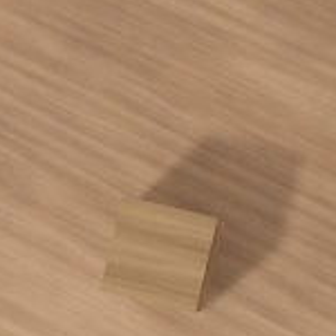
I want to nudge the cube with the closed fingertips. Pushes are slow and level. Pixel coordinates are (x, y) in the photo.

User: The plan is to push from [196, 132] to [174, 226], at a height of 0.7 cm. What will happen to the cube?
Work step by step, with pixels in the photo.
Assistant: In the photo, it goes mostly down.
The center of mass is at [164, 254].
The push's line passes through the center of mass.
Pushing down, through the center of mass, slides it with almost no turn.
Answer: It slides along with almost no turn.
